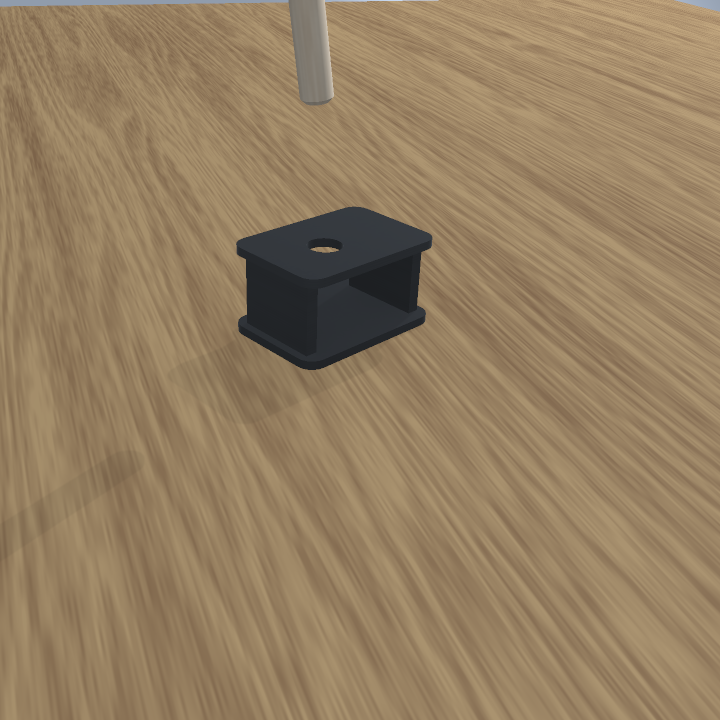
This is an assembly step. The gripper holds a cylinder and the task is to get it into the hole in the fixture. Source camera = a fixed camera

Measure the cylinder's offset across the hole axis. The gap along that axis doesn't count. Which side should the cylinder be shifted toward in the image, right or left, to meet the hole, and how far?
Right, 2 mm
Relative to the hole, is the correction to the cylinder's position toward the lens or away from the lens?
Toward the lens
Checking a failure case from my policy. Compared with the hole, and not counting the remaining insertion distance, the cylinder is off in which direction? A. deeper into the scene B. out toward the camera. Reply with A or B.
A
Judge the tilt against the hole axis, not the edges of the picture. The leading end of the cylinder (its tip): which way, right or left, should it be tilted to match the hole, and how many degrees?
Left, 7°
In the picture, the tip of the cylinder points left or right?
right
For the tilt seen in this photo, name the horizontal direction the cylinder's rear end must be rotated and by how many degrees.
Right, 7°
